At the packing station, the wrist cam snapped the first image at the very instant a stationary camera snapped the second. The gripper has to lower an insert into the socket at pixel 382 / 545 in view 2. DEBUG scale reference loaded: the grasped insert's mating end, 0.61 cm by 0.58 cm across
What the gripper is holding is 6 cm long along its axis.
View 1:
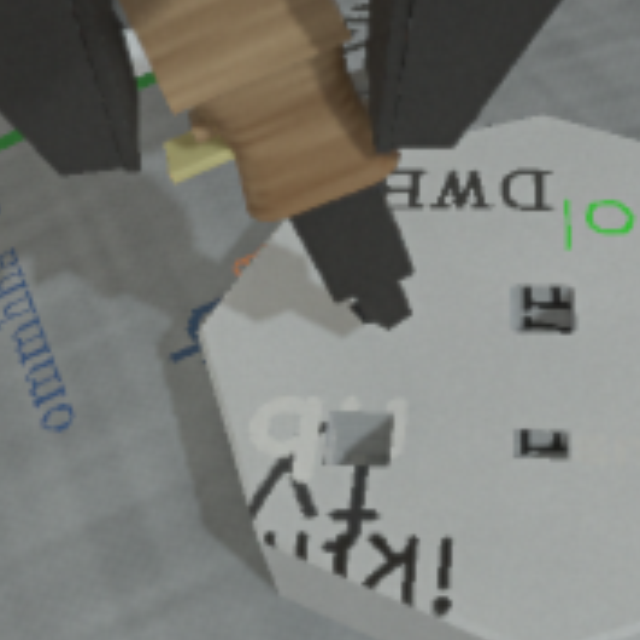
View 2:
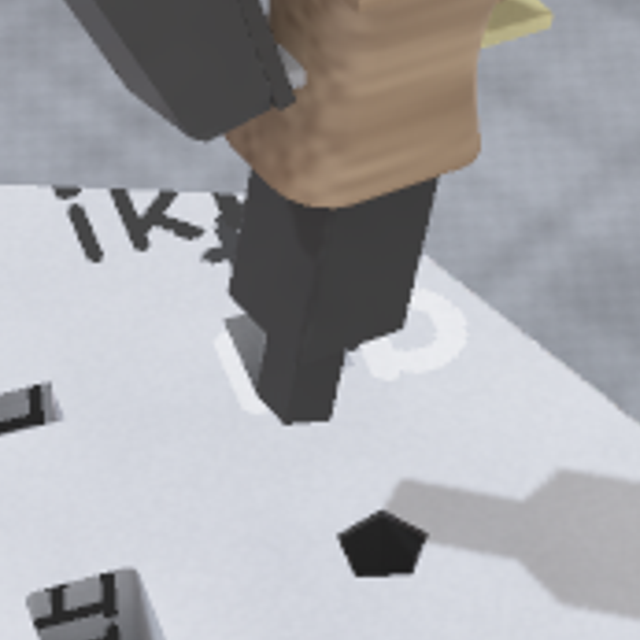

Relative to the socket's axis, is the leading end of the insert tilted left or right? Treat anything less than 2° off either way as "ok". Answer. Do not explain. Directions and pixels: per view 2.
left
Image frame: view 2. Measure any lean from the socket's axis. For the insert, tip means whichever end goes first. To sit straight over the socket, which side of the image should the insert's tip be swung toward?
Right
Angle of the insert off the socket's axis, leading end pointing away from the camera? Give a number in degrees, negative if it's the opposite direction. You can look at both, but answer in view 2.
-6
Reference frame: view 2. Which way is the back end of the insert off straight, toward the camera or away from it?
Away from the camera, by 6°.
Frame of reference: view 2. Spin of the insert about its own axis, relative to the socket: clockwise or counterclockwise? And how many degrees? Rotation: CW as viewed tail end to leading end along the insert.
counterclockwise, 17°
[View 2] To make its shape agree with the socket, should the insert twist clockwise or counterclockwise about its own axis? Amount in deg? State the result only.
clockwise, 17°
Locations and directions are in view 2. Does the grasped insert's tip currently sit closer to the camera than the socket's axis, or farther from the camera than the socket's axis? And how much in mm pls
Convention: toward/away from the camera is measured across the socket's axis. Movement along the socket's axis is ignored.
farther, 7.3 mm
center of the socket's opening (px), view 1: [374, 305]
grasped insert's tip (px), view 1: [390, 312]
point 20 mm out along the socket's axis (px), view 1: [355, 195]
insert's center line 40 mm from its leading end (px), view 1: [264, 63]
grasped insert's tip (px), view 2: [296, 401]
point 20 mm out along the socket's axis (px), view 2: [383, 365]
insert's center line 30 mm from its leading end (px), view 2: [364, 80]
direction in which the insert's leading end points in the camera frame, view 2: [-0.19, 0.72, 0.67]
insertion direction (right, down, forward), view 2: [-0.02, 0.66, 0.75]
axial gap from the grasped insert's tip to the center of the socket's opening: 8.3 mm
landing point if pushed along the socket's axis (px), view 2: [298, 474]
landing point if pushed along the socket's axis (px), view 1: [397, 355]
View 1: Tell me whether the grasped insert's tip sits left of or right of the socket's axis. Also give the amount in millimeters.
right, 1.9 mm
